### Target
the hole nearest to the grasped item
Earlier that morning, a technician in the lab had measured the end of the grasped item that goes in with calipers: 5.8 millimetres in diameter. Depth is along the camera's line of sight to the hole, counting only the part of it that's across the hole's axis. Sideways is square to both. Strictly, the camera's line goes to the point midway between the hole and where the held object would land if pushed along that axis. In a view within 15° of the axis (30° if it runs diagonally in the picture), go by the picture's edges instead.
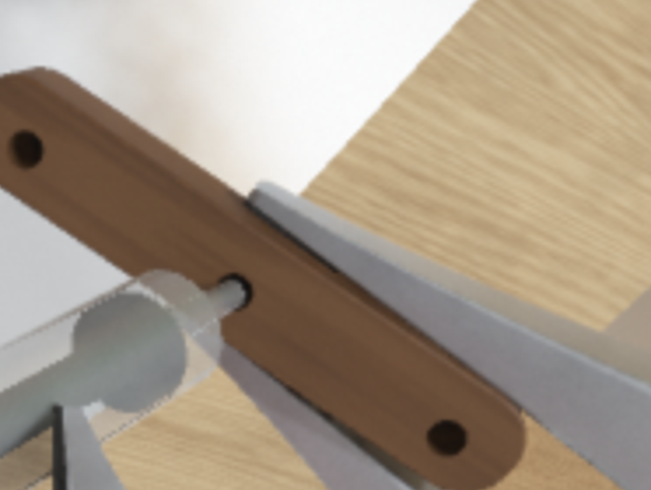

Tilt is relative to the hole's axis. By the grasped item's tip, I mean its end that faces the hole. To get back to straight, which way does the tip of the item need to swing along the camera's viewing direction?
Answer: Away from the camera
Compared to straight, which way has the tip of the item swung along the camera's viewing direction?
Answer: Toward the camera
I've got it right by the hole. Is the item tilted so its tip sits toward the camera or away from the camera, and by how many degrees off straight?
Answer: Tip toward the camera, 17°
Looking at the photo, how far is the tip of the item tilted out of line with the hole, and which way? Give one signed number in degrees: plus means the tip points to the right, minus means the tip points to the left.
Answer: 19°
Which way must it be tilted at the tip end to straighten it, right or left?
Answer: left
